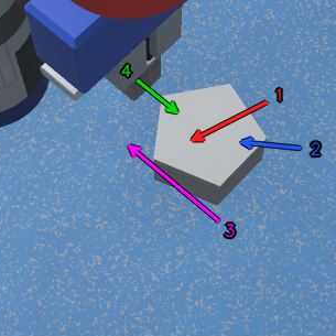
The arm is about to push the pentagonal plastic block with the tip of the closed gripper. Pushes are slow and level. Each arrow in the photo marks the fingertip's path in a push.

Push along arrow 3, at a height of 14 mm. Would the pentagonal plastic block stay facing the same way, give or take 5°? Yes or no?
No
